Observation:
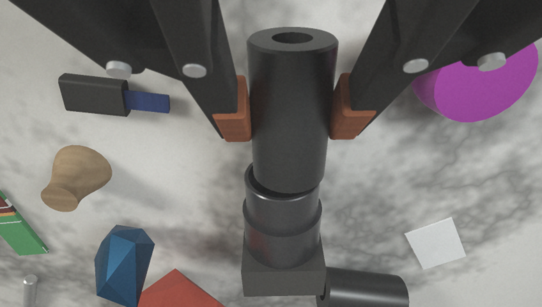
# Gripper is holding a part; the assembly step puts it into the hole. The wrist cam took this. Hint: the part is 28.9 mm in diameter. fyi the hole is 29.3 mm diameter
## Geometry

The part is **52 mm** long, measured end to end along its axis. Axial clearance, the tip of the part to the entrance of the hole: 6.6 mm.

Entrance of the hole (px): (282, 174)
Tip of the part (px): (288, 169)
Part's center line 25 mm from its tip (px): (290, 114)
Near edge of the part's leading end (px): (288, 193)
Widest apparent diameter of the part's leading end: 71 px
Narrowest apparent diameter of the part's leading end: 44 px
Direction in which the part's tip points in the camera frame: [0.01, 0.82, 0.57]
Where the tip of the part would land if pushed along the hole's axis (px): (288, 181)
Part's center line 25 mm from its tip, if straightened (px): (289, 115)
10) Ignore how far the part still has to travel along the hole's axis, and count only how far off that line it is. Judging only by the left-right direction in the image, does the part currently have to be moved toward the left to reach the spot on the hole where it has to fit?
Yes
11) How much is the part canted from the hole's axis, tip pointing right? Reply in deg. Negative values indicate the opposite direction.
-1
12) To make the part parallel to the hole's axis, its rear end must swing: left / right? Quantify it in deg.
1° left
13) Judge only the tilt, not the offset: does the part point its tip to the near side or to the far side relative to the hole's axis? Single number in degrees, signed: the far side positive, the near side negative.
-1
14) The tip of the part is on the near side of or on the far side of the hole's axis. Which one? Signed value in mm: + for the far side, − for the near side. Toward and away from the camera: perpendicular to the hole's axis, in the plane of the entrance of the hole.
-4.9
